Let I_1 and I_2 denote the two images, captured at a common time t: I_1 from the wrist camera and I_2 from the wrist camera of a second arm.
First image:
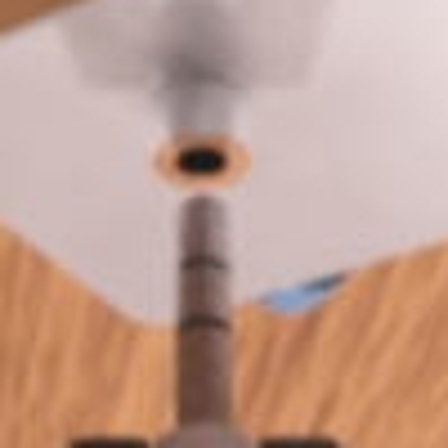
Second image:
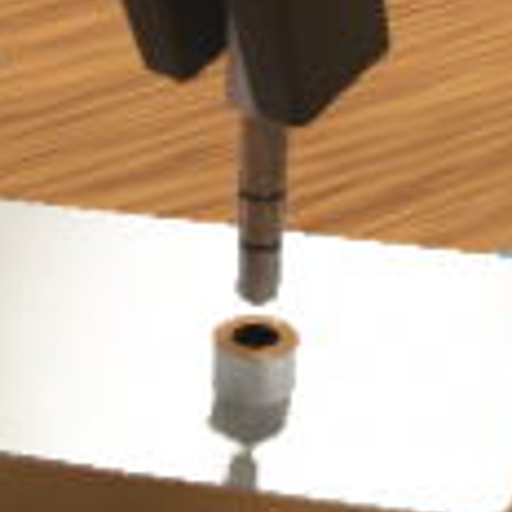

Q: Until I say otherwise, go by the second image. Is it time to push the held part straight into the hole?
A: Yes. It's lined up and straight, so slide it straight in.
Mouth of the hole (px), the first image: (201, 162)
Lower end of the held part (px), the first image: (203, 204)
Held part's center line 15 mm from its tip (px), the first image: (203, 317)
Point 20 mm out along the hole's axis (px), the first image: (203, 308)
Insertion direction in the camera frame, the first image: [0.00, -0.72, 0.69]
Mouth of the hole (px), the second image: (255, 336)
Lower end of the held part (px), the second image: (257, 298)
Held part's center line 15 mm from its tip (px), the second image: (261, 201)
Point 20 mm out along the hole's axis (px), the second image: (260, 209)
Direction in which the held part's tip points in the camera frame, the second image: [-0.02, 0.91, 0.41]
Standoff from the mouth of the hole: 6 mm
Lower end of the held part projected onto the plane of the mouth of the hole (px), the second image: (256, 335)
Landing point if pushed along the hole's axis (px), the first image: (202, 162)
